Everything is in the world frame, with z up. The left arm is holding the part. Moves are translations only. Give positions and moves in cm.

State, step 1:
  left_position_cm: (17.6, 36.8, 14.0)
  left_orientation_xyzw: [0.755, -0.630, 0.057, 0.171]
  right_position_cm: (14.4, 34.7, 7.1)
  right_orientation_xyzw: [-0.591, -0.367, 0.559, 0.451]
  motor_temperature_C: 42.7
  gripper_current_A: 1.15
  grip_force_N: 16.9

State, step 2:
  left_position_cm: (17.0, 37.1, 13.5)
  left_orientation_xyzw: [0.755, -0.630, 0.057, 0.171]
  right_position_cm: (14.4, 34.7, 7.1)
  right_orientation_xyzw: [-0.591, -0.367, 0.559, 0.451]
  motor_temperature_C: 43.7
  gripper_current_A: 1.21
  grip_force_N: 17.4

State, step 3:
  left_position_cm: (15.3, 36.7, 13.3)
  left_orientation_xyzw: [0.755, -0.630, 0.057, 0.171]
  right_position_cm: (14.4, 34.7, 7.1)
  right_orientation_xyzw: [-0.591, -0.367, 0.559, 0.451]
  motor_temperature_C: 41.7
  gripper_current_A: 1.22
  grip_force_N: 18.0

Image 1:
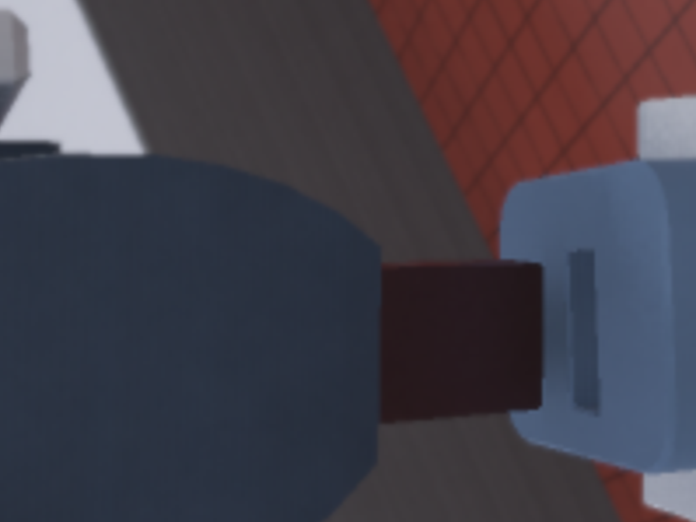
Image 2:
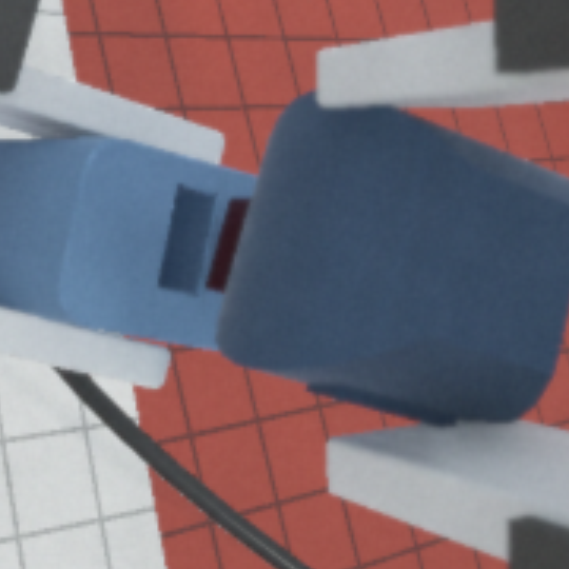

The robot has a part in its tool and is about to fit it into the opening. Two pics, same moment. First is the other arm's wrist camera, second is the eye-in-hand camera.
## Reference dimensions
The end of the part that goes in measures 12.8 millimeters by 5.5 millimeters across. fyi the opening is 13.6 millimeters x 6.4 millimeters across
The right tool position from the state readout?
(14.4, 34.7, 7.1)

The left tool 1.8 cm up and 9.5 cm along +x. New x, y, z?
(24.8, 36.7, 15.1)
